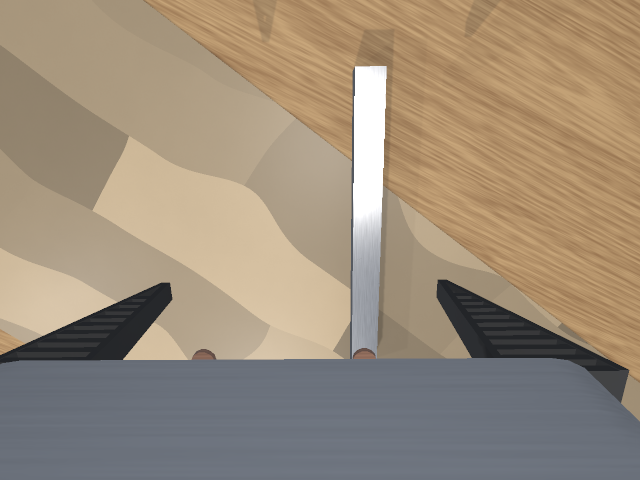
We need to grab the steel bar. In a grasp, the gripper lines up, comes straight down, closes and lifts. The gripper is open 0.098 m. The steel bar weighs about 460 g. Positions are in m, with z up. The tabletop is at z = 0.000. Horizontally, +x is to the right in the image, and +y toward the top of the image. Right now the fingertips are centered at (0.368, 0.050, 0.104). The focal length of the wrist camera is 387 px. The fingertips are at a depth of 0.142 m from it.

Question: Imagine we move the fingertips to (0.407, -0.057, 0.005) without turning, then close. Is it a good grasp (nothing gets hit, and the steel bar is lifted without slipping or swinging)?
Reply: No.
